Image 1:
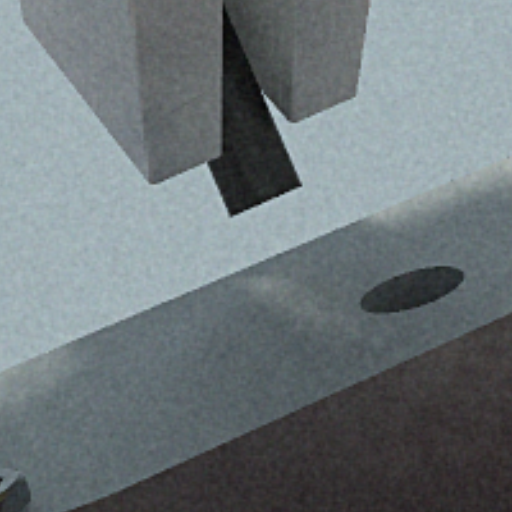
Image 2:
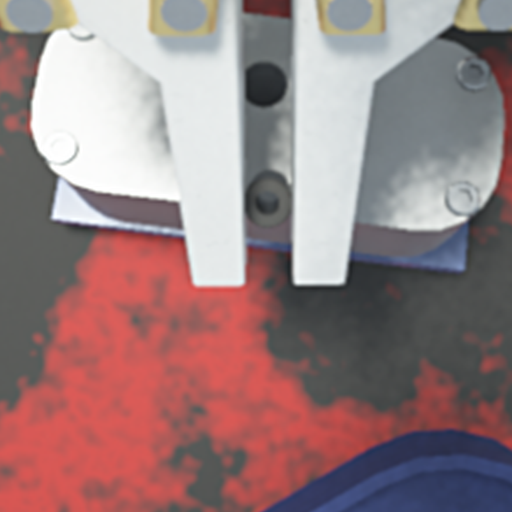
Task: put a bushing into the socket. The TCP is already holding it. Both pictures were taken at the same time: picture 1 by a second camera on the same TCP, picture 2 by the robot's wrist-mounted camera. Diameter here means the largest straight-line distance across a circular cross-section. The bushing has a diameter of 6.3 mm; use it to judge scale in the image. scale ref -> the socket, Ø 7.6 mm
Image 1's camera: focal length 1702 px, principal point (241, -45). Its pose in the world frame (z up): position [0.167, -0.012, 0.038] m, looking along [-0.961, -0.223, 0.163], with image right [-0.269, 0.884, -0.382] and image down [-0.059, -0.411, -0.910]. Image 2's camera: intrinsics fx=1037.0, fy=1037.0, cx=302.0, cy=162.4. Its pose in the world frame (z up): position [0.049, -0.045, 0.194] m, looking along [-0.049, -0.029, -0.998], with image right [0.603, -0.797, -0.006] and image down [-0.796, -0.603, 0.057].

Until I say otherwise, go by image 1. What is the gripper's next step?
Tilt the bushing's tail end 6° right and 15° closer to the camera, pivoting on its tip. Shift the bushing 8.3 mm right and 16.0 mm closer to the camera. Then guide it straight in.
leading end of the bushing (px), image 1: (266, 201)
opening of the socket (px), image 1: (412, 289)
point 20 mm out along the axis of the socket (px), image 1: (326, 20)
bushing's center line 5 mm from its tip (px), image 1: (241, 143)
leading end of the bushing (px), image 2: (270, 190)
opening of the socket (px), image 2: (263, 84)
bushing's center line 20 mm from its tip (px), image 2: (267, 201)
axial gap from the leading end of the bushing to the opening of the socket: 5.0 mm
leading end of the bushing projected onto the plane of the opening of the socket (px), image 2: (270, 197)
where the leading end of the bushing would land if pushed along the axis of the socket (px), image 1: (285, 259)

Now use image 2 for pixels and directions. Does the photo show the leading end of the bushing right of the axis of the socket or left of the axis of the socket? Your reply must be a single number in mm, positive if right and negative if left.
1.1

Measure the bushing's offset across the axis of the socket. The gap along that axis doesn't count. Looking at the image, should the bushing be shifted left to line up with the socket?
Yes
